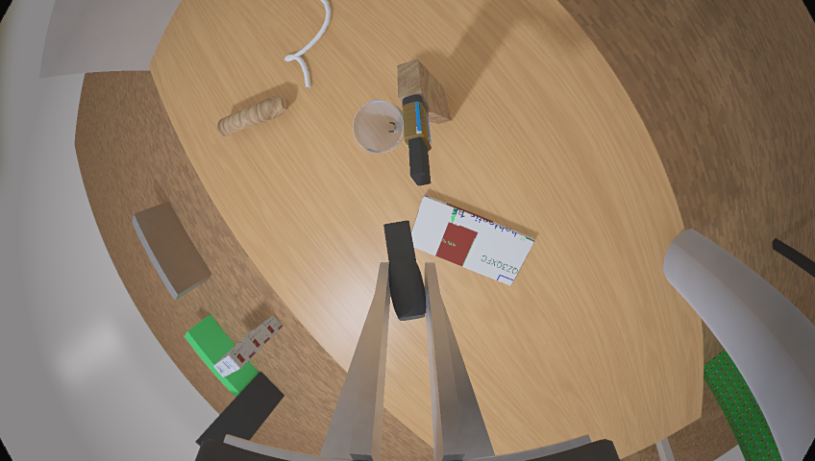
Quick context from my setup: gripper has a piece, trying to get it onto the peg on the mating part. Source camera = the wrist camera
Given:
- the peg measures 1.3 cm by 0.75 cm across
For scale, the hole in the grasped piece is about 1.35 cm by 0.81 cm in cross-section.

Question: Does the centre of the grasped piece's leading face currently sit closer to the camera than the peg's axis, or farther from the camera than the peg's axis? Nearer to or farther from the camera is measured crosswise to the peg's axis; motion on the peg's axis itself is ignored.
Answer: farther

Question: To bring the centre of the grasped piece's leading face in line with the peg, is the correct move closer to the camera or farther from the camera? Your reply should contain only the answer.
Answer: closer

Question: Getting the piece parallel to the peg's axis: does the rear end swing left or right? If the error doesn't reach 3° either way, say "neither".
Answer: left

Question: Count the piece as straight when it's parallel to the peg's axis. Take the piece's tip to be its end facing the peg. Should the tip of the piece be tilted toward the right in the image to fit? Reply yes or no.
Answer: yes

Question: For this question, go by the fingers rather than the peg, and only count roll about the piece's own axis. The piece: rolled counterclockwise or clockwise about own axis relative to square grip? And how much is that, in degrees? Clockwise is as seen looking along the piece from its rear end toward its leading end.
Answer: 3° counterclockwise

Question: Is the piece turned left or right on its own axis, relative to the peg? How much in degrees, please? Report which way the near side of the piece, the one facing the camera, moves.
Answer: 18° right

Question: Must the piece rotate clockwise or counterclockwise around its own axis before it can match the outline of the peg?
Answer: counterclockwise

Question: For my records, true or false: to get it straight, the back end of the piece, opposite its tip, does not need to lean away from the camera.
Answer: False
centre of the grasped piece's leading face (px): (397, 228)
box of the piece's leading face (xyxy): [383, 219, 410, 237]
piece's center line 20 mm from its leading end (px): (403, 268)
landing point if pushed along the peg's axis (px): (396, 184)
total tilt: 7°
